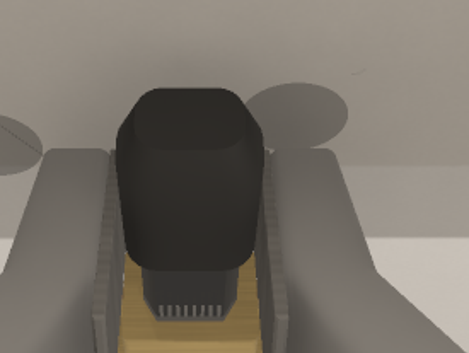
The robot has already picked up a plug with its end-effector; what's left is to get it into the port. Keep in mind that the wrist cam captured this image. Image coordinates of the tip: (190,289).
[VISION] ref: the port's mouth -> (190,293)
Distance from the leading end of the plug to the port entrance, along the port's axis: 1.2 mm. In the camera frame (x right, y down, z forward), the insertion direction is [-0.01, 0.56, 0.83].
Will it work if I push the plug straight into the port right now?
Yes. It's lined up and straight, so slide it straight in.
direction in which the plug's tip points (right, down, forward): [0.00, 0.56, 0.83]
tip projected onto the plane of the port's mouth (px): (190,293)
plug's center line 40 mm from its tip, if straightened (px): (190,130)
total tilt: 0 degrees
